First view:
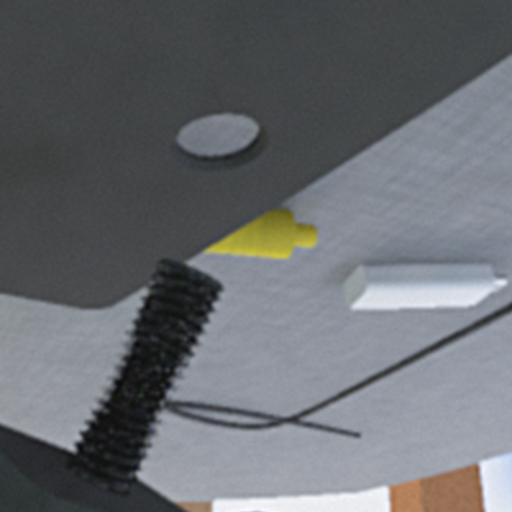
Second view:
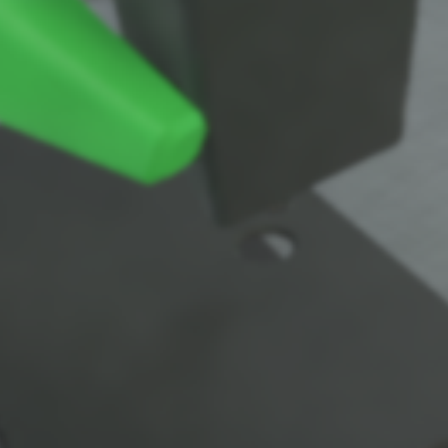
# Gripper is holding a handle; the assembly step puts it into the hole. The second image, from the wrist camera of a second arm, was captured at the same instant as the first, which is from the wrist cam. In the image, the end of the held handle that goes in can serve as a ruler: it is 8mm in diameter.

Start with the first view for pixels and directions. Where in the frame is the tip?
[192, 273]
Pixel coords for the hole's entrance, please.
[219, 144]
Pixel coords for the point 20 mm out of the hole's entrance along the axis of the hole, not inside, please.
[244, 316]
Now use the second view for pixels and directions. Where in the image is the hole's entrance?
[264, 242]
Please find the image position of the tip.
[270, 190]
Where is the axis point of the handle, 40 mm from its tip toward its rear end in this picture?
[259, 21]
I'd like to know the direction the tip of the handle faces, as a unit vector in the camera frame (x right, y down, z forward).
[-0.01, 0.43, 0.90]
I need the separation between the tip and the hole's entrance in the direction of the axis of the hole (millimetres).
13.4 mm
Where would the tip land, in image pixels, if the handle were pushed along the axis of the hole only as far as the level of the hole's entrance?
[274, 262]
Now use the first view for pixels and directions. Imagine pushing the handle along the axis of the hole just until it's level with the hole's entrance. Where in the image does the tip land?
[179, 165]
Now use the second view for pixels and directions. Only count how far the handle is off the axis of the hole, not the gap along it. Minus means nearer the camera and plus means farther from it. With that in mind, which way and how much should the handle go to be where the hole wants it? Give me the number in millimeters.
+5.6 mm
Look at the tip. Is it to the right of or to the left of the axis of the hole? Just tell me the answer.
Right
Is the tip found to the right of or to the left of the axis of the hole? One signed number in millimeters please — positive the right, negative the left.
1.4
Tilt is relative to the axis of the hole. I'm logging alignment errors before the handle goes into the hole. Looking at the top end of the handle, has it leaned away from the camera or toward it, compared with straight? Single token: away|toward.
toward
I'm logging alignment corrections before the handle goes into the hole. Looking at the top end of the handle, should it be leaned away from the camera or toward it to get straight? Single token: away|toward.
away
